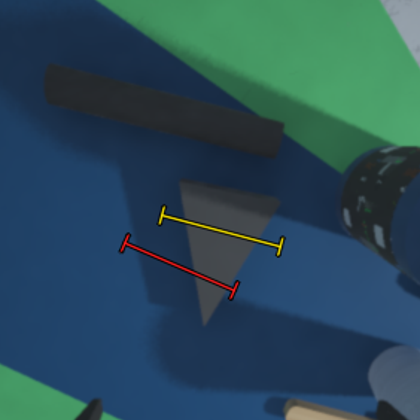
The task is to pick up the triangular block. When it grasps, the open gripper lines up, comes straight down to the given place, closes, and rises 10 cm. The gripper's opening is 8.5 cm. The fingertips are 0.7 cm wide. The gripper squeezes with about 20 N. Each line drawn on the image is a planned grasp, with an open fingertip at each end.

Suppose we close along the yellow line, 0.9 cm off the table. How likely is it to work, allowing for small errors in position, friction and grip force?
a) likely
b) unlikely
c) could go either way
a
